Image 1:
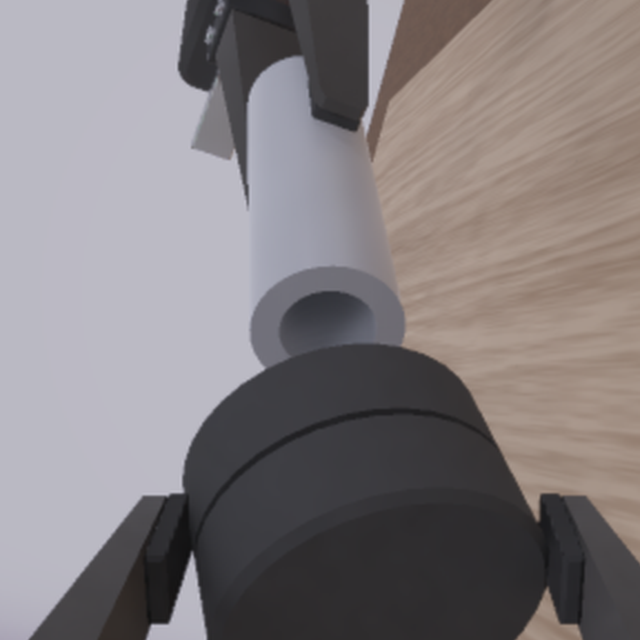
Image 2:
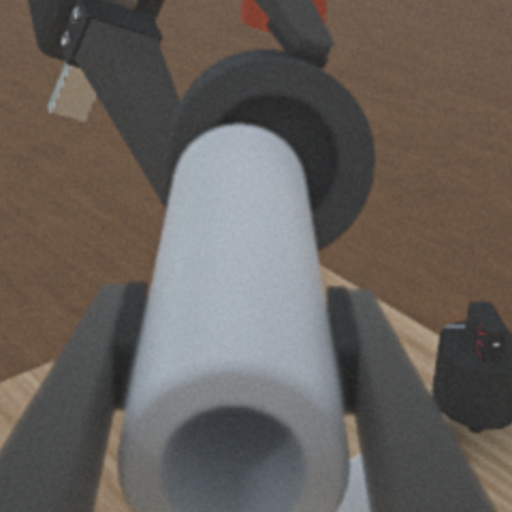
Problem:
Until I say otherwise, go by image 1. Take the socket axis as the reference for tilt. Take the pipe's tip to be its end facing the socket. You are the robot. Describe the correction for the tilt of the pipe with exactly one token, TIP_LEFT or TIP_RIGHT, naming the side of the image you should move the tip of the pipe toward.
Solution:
TIP_RIGHT
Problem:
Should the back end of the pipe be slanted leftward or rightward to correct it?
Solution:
It should be slanted leftward.
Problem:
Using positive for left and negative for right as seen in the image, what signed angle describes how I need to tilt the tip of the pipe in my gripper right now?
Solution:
-9°
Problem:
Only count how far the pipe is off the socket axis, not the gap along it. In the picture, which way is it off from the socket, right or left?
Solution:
right
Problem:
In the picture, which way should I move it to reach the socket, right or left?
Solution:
left
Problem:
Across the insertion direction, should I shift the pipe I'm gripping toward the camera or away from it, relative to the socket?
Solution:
I should shift it away from the camera.
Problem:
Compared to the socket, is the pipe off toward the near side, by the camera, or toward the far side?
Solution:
Toward the near side, 4.8 mm.
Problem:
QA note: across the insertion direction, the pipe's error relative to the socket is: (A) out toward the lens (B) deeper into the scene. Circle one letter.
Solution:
A
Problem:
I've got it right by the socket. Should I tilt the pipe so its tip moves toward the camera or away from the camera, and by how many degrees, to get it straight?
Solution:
Tip away from the camera, 3°
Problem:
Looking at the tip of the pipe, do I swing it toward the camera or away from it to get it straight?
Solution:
Away
